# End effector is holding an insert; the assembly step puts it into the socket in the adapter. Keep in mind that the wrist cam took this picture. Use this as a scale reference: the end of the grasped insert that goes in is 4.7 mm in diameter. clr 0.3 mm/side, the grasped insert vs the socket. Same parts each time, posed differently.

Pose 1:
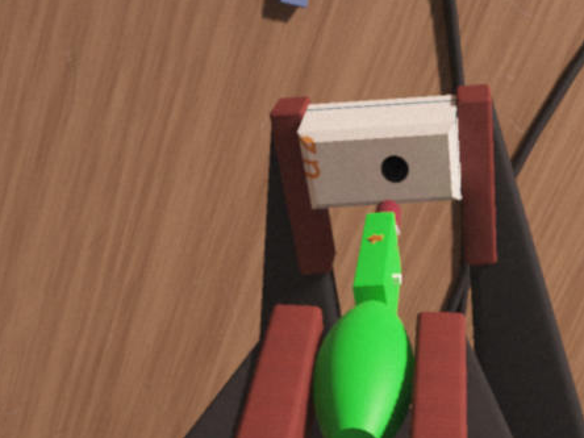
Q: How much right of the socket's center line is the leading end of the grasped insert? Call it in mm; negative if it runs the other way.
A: -0.1

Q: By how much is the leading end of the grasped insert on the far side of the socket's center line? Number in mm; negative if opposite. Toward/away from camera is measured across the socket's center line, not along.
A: 4.3

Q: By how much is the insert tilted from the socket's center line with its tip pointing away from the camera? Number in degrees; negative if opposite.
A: 0
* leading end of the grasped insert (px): [388, 211]

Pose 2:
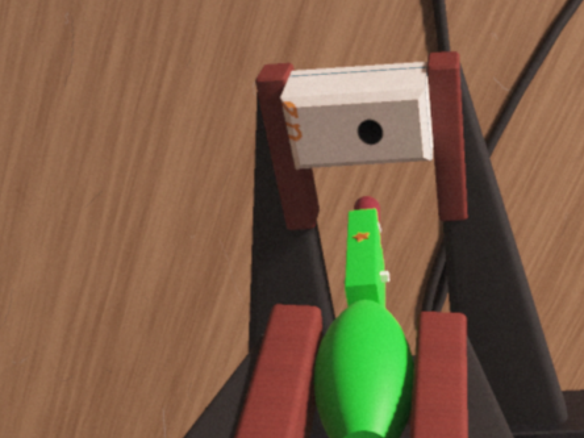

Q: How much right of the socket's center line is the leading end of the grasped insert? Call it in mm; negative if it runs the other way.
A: 1.9

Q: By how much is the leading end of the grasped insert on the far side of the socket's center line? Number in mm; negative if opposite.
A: 1.8

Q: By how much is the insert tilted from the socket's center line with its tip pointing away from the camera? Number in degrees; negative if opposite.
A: 3
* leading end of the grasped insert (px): [366, 207]

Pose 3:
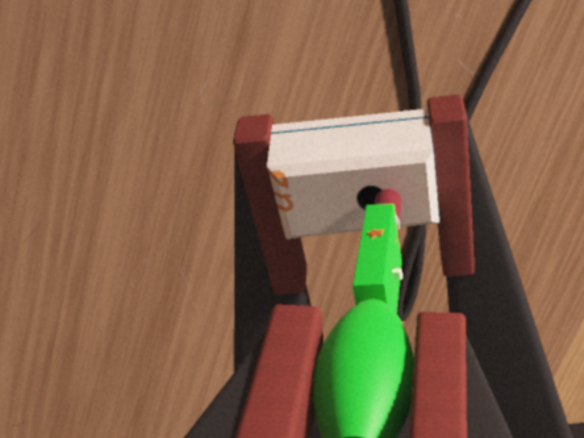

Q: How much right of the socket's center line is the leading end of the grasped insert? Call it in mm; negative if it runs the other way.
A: 3.0

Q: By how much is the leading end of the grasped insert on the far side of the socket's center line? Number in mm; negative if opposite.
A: 0.2

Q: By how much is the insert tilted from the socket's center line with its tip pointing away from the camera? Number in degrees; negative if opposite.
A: 4
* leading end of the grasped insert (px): [388, 200]

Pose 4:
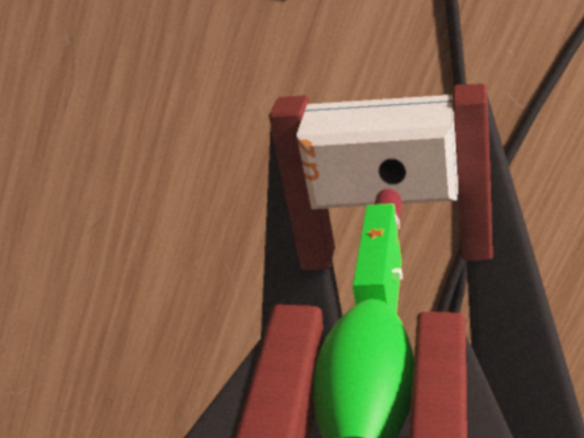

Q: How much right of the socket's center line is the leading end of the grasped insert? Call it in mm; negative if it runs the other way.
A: 0.0

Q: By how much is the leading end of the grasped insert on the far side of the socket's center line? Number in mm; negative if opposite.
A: 0.0

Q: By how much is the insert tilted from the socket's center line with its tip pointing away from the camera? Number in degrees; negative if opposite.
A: 0
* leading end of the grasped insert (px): [388, 200]

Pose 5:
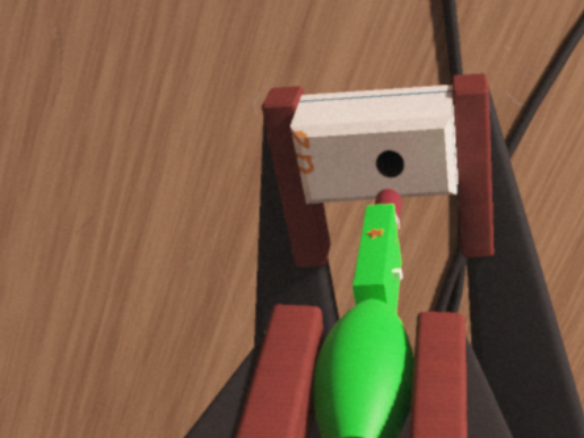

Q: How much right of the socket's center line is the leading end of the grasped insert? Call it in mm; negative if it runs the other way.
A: 0.5

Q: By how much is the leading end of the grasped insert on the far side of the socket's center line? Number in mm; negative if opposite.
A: 3.5

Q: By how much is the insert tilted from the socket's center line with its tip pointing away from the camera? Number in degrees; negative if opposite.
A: 0
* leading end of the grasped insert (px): [388, 200]

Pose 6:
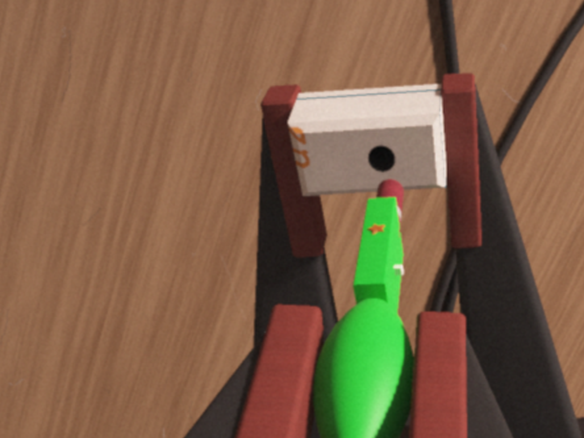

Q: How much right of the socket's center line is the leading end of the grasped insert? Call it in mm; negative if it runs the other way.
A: 2.4

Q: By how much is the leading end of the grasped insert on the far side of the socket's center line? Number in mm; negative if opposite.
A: -1.9

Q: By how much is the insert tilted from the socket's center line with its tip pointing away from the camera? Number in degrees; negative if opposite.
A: -3
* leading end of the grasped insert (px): [390, 190]

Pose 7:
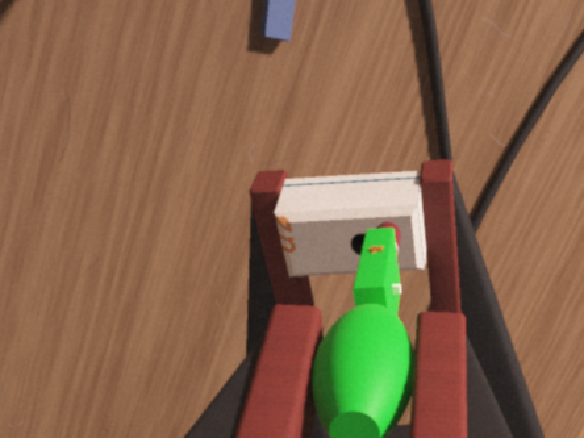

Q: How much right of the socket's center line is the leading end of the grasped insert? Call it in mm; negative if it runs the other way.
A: 4.3

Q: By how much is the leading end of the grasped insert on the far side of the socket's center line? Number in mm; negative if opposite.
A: -10.5

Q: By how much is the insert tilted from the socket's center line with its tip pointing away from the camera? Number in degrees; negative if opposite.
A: 9
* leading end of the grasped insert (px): [388, 233]

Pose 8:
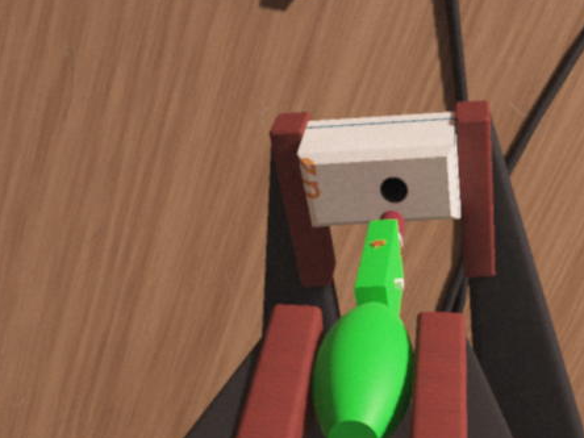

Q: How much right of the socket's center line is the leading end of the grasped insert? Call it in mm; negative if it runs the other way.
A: 0.3

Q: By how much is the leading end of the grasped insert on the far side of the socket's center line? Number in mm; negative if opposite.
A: 2.3

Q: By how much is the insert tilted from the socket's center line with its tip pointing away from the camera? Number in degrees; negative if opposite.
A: 6
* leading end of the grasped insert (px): [391, 222]
